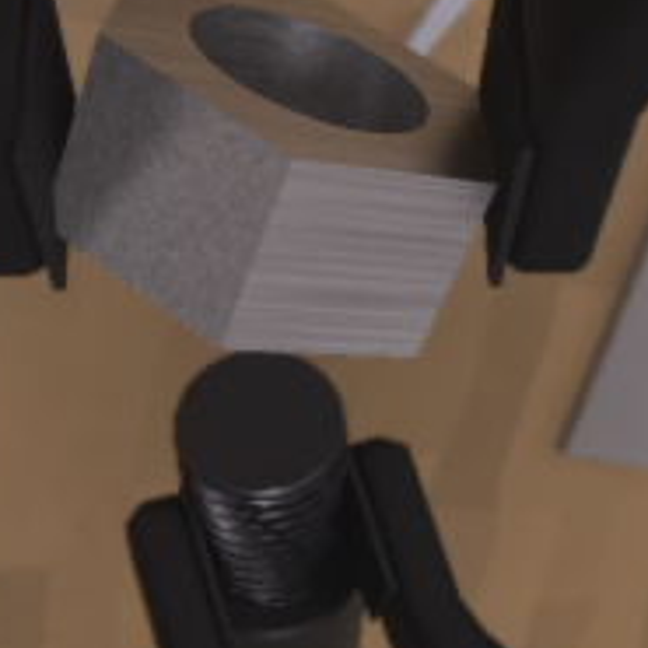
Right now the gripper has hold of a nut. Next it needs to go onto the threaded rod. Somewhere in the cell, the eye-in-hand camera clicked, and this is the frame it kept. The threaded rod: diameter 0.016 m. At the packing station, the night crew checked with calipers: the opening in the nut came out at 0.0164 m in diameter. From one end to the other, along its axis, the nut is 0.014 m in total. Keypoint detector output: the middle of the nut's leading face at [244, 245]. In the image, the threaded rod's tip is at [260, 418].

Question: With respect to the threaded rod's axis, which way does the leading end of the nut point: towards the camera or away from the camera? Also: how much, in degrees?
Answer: Towards, 25 deg
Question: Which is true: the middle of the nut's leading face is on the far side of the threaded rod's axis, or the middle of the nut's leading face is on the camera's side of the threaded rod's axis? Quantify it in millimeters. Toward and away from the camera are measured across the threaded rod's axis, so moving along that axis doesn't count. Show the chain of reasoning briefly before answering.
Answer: Leading end at [244, 245], threaded rod at [260, 418]
Gap along the axis ≈ 32.0 mm
Pushed straight on, it lands at [257, 465]
Its miss has a component of 46.4 px towards the camera
Scale that way ≈ 9.84 px/mm
Offset = 46.4 / 9.84 = 4.7 mm
=> Camera's side, 4.7 mm
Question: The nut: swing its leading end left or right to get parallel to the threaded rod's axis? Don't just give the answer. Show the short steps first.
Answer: Leading end at [244, 245]
10 mm back along its center line: [292, 117]
If it were straight, that would be at [239, 150]
The difference has a component of 56.3 px right
At about 15.53 px/mm, that's 56.3 / 15.53 = 3.6 mm
Its tail end leans asin(3.6 / 10) = 21° that way, so its leading end points left
=> Right
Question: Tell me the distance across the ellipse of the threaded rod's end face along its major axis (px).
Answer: 162 px
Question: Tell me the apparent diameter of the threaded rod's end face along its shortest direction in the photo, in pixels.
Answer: 139 px
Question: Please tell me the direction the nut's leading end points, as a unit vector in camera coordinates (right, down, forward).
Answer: [-0.35, 0.76, 0.55]
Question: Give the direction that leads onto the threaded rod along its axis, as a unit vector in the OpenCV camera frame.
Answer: [-0.02, 0.47, 0.88]
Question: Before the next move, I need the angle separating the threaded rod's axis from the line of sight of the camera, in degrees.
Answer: 30 deg
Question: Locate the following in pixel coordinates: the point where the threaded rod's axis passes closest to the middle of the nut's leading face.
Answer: [248, 191]
